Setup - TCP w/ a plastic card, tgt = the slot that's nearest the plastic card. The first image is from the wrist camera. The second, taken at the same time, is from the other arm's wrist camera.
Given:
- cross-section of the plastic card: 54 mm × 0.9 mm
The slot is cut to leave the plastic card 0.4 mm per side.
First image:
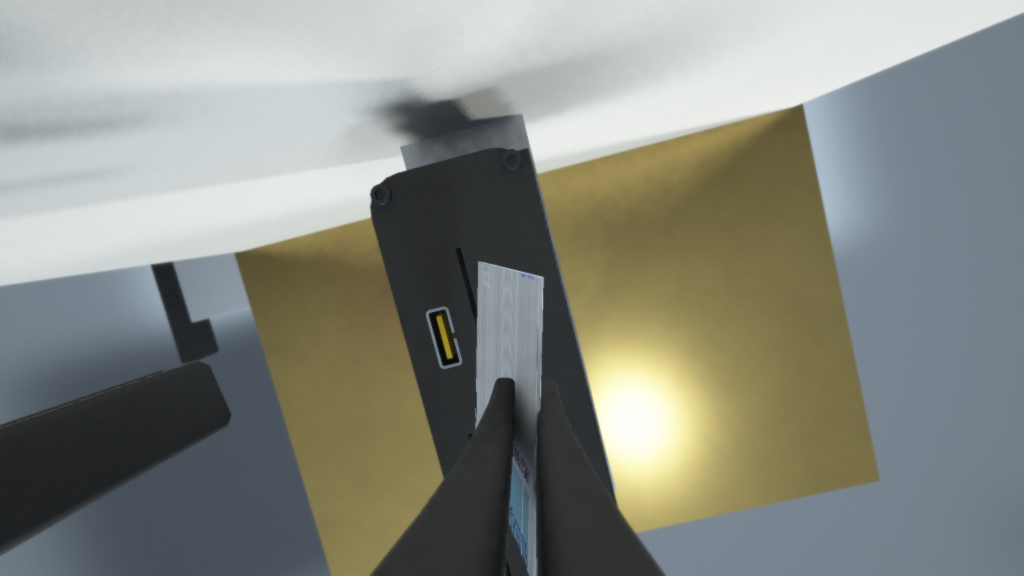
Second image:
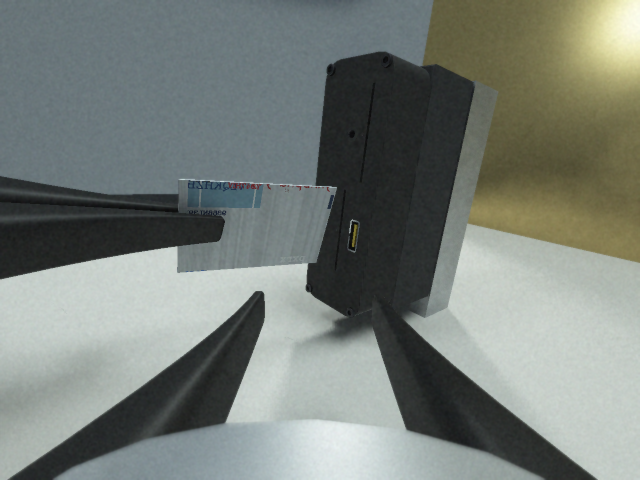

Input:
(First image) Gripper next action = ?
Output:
Swing the plastic card's back end 13 degrees to the left and 3 degrees toward the bottom of the picture, pivoting on its leading end. Turn it 16 degrees anticlockwise, as seen from its back end. Shift the plastic card 0.9 mm to the left and 3.8 mm toward the top of the picture. Then push it straight in.
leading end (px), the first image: [478, 349]
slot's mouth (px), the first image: [479, 329]
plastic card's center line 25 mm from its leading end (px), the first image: [489, 364]
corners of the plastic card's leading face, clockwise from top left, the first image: [478, 266], [480, 266], [478, 431], [475, 431]
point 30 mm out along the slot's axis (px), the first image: [468, 349]
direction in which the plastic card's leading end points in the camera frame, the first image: [-0.18, -0.06, 0.98]
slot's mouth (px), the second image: [339, 231]
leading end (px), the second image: [325, 227]
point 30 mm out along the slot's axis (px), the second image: [304, 235]
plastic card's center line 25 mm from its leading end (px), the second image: [289, 227]
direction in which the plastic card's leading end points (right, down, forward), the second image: [0.89, -0.04, 0.46]
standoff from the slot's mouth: 13.3 mm
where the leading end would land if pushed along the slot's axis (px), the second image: [340, 225]
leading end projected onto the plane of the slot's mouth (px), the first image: [482, 340]
